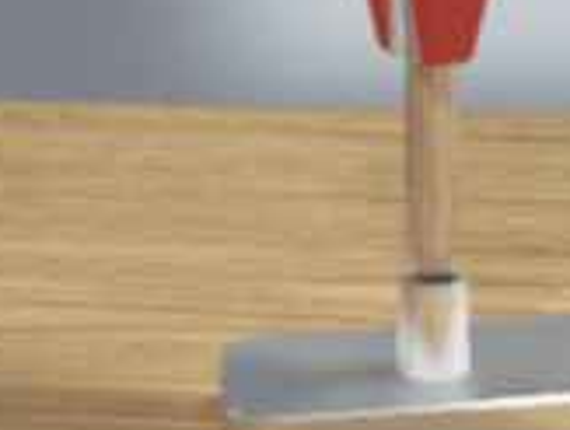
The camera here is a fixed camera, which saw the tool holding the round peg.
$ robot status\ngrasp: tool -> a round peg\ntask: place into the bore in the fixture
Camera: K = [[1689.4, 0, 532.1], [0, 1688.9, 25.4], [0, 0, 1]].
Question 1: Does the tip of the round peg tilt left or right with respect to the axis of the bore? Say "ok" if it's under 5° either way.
ok
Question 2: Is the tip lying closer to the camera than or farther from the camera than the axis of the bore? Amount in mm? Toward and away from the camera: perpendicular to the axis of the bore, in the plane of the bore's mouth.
Unclear from this view: somewhere between 8.0 mm closer and 2.0 mm farther. I'd look again from closer, or from another side.
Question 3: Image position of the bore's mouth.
[432, 278]
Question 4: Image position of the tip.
[432, 270]
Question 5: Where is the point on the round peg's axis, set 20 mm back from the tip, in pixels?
[431, 152]
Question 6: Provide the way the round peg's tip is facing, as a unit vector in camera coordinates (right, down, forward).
[0.00, 0.99, 0.11]
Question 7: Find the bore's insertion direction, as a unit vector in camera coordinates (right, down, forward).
[0.00, 0.99, 0.11]
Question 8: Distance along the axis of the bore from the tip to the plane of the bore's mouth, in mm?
1.4 mm
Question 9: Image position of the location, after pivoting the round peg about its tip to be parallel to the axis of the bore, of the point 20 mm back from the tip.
[431, 152]
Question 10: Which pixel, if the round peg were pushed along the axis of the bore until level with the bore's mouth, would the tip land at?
[432, 278]
